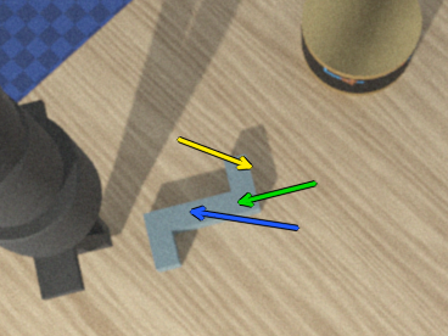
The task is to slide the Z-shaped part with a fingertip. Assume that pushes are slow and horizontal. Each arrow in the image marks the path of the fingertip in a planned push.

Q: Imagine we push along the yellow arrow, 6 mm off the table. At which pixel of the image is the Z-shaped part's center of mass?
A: [202, 213]

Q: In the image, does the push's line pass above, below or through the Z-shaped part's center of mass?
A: Above it

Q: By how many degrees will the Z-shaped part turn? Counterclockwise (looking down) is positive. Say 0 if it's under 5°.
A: -16
